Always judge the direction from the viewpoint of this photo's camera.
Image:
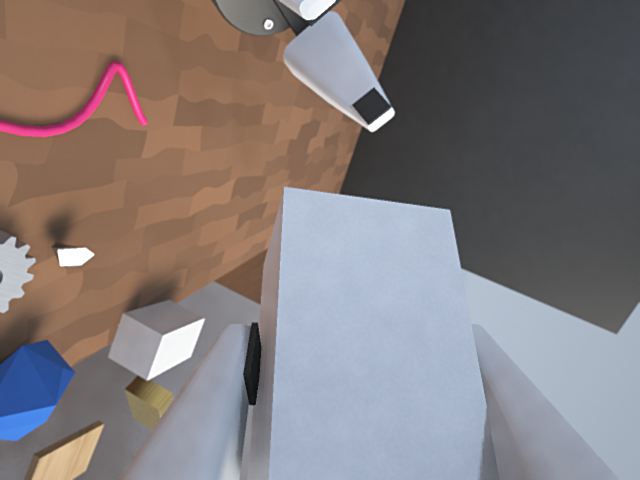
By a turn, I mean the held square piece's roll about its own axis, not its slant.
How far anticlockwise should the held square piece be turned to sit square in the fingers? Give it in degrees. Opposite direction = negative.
13.2
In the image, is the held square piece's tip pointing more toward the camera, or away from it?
away
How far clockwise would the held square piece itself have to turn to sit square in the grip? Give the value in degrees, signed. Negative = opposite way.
-13.2
